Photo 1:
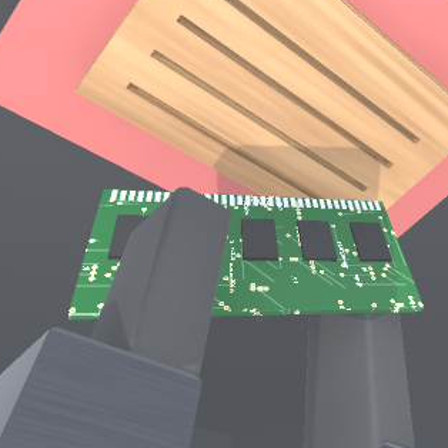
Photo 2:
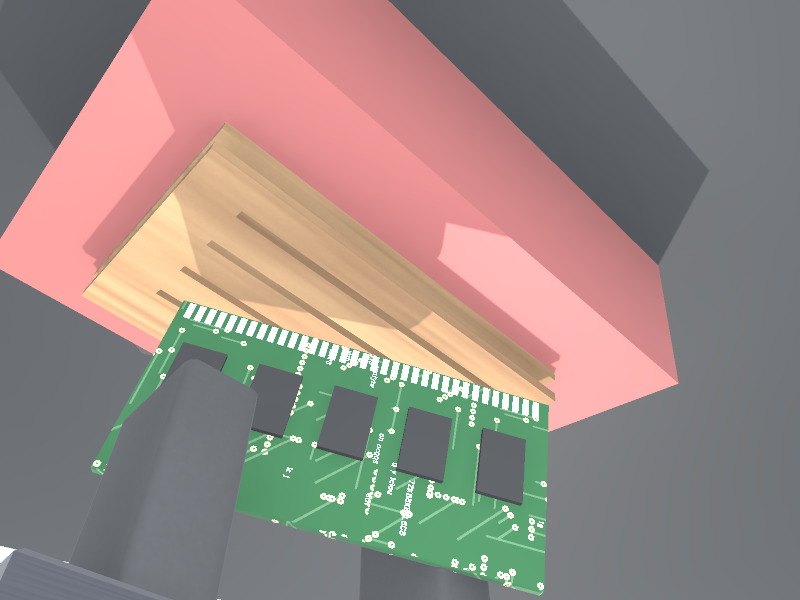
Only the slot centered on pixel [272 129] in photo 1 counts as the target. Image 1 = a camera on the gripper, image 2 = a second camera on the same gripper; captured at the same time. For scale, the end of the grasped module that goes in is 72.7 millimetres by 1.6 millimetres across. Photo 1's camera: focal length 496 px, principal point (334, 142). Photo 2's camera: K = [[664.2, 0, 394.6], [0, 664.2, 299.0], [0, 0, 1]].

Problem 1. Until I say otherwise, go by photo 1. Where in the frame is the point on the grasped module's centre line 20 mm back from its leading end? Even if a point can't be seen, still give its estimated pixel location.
(258, 254)
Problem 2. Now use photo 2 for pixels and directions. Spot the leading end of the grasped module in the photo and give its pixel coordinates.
(367, 355)
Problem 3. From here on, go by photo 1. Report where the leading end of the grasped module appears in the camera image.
(253, 197)
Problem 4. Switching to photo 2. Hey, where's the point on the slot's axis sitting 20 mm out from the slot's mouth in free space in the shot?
(332, 413)
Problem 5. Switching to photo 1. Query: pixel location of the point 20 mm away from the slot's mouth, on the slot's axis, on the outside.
(276, 173)
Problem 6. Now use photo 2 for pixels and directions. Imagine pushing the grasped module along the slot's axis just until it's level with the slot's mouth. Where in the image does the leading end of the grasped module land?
(378, 303)
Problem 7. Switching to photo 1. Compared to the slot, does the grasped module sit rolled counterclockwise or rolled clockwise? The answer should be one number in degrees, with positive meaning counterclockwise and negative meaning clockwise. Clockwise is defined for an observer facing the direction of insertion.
+30
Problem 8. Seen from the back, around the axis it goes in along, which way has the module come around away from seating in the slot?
Counterclockwise
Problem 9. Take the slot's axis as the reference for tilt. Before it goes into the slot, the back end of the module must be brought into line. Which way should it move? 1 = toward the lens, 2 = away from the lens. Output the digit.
1
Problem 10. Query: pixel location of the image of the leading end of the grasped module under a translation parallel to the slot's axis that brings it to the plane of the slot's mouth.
(252, 167)
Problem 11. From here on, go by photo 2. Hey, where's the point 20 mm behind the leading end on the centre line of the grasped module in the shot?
(343, 444)
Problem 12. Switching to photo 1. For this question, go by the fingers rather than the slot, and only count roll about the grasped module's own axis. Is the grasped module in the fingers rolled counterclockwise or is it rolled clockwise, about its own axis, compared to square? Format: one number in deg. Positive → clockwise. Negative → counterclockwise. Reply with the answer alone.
-30
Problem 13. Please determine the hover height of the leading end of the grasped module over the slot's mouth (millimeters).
14
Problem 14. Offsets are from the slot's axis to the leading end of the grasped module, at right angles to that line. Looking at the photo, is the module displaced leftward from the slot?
Yes
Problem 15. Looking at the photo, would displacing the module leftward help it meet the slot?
No
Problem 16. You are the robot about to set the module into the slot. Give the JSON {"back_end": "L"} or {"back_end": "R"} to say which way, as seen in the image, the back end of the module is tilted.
{"back_end": "R"}
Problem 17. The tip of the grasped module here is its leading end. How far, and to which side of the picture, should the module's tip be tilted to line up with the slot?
2° to the right
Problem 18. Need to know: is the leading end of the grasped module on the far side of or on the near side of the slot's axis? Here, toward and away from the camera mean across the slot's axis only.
Far side
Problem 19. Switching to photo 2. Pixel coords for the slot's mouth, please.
(350, 336)
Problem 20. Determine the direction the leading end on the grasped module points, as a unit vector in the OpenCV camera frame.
[0.18, -0.71, 0.68]
